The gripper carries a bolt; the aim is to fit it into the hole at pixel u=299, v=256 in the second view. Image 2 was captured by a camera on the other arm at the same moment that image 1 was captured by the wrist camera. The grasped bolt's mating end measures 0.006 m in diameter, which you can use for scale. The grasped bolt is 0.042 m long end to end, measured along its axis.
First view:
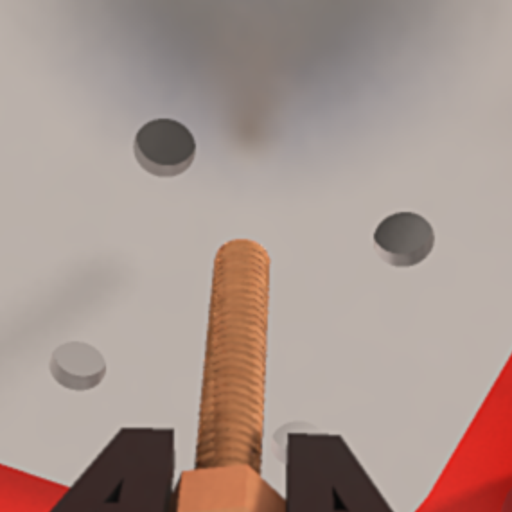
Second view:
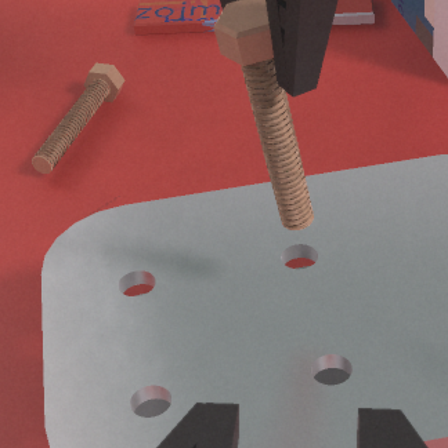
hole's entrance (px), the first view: (164, 148)
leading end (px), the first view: (242, 260)
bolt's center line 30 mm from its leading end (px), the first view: (228, 451)
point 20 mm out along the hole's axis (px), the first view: (149, 219)
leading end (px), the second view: (297, 219)
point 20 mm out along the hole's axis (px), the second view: (293, 175)
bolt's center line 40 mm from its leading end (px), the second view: (251, 27)
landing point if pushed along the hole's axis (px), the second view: (303, 294)
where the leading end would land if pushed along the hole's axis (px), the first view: (246, 190)
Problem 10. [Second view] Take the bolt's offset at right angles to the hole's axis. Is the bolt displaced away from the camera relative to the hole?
No
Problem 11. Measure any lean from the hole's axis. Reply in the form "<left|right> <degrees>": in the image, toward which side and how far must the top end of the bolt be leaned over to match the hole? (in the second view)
right 7
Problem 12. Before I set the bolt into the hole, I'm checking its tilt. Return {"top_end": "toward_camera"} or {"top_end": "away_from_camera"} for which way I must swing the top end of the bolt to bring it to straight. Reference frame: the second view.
{"top_end": "away_from_camera"}
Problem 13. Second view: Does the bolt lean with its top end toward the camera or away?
toward
